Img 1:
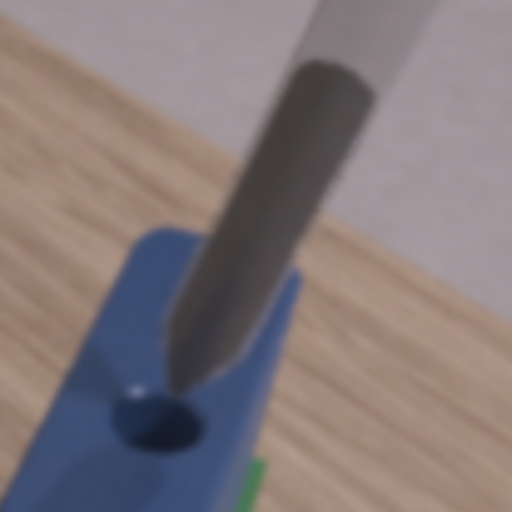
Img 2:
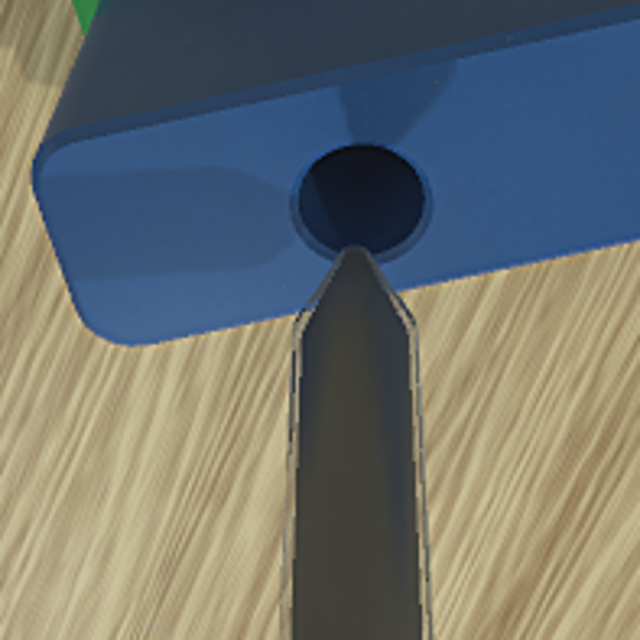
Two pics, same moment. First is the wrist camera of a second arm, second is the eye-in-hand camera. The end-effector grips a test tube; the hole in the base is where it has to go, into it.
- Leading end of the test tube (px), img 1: [175, 391]
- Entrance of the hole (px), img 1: [155, 419]
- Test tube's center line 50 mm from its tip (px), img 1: [297, 156]
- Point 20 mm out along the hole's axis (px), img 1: [177, 325]
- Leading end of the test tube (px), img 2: [354, 256]
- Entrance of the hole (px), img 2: [361, 204]
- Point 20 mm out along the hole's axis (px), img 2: [361, 294]
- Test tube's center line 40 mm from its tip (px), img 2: [356, 540]
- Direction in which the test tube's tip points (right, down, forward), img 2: [-0.05, -0.54, 0.84]
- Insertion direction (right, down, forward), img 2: [-0.04, -0.36, 0.93]
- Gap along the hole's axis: 7.9 mm
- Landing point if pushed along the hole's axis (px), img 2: [355, 222]
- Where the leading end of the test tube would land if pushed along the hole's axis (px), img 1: [166, 427]
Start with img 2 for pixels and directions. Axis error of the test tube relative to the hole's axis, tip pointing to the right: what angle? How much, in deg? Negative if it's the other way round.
0
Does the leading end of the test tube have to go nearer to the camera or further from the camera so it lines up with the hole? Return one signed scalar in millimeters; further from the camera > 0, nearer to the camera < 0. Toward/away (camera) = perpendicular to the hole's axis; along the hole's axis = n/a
-2.5
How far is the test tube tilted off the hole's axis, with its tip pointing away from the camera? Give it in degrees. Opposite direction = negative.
-11
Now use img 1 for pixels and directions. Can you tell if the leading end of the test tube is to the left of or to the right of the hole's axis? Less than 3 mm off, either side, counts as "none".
none
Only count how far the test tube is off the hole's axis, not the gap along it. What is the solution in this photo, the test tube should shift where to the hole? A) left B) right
A
